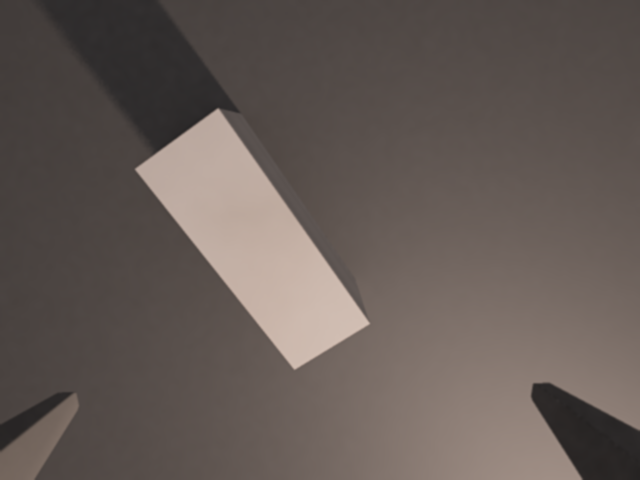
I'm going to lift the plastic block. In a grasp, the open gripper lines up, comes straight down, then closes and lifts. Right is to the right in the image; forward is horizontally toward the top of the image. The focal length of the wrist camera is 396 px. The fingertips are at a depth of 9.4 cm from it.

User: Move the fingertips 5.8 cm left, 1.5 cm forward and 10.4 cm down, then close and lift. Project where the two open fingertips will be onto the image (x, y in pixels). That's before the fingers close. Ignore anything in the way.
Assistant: (69, 229) and (298, 227)

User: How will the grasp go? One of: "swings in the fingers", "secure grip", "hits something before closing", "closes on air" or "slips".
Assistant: hits something before closing

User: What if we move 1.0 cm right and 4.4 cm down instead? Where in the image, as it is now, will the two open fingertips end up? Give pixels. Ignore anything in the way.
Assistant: (178, 314) and (491, 310)

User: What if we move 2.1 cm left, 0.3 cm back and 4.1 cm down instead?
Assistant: (83, 327) and (405, 322)

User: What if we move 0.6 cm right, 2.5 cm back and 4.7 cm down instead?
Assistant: (176, 372) and (468, 367)
